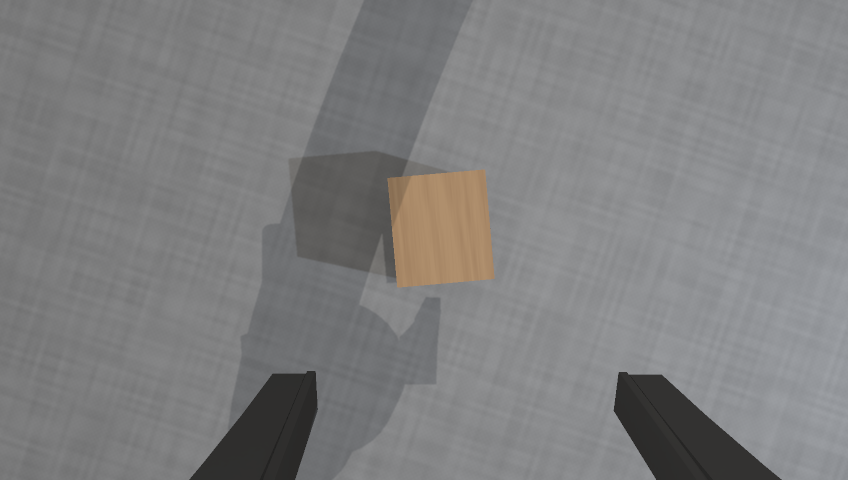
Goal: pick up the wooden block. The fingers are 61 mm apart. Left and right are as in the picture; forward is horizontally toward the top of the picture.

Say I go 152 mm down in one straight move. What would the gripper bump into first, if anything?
Nothing
